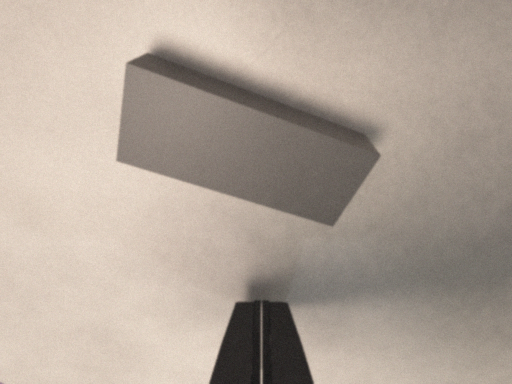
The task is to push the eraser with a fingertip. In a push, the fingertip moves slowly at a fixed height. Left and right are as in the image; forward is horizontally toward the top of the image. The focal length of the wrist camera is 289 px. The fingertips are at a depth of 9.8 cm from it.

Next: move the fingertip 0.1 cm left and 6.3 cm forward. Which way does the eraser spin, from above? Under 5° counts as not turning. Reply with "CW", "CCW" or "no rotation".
CCW
